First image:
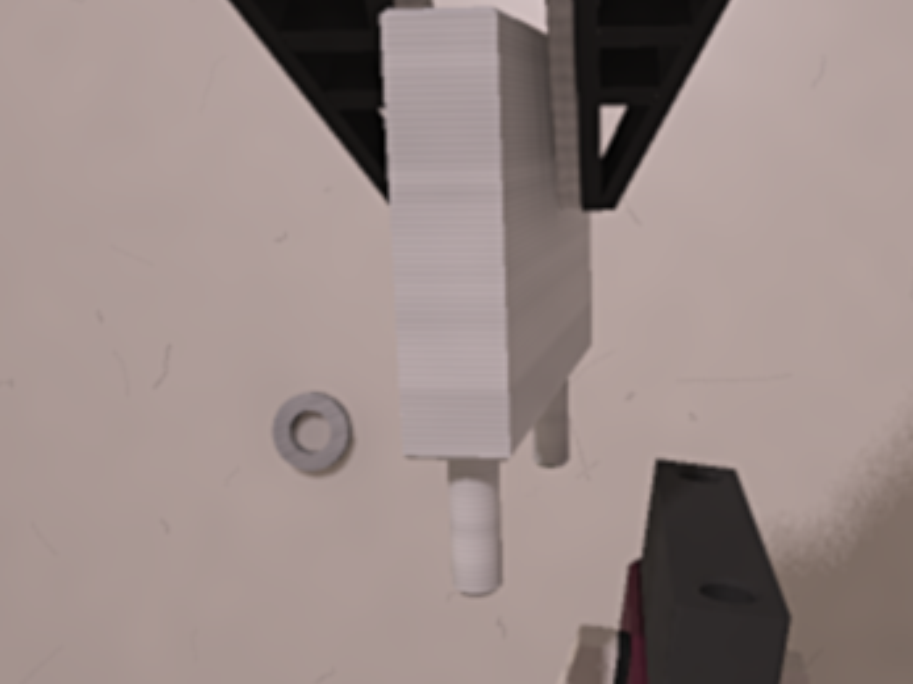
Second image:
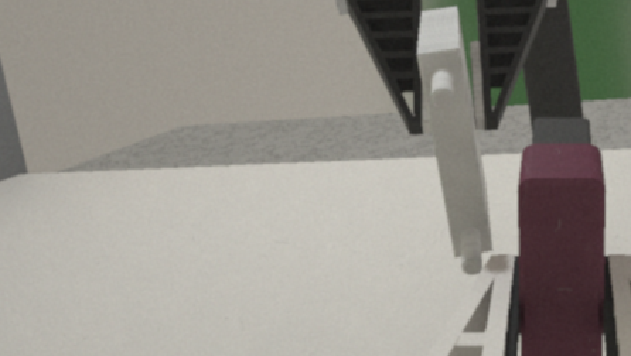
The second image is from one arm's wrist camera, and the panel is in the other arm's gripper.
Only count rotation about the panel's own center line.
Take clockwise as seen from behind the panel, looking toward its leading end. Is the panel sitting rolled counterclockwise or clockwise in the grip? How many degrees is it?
6.5 deg clockwise

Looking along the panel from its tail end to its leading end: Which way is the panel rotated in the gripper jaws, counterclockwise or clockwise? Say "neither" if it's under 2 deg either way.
clockwise

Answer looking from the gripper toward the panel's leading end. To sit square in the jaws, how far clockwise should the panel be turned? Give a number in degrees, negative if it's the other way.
-6.5

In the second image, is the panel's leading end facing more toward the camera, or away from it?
toward
